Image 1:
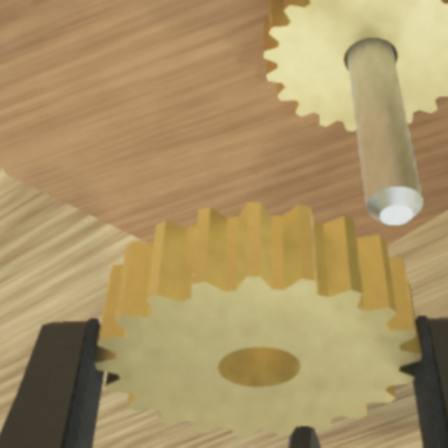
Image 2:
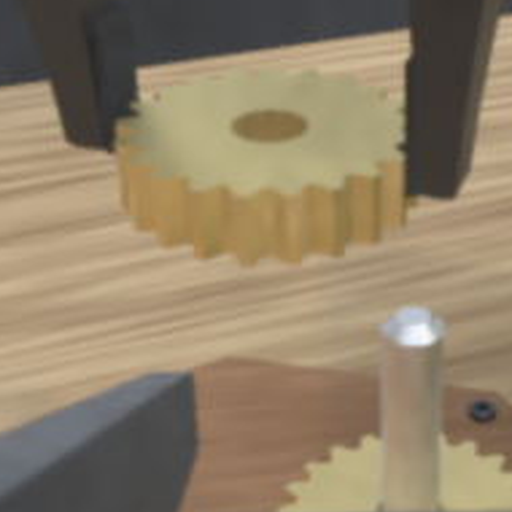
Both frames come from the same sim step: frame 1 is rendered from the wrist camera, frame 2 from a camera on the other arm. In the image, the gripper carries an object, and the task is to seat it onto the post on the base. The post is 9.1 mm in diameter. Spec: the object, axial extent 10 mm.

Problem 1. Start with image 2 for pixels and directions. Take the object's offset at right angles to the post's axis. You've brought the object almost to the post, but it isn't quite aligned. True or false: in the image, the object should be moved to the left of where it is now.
False

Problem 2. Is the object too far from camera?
Yes

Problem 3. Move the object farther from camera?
No

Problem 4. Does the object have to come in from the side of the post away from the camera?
Yes
